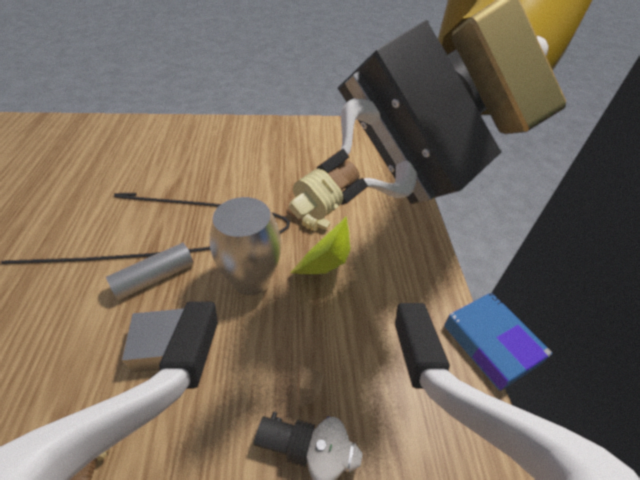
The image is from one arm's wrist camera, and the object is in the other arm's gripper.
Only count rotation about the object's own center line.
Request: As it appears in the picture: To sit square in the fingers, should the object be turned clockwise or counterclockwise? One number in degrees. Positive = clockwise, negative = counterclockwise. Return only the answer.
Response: 10
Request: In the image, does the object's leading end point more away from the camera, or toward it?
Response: Toward
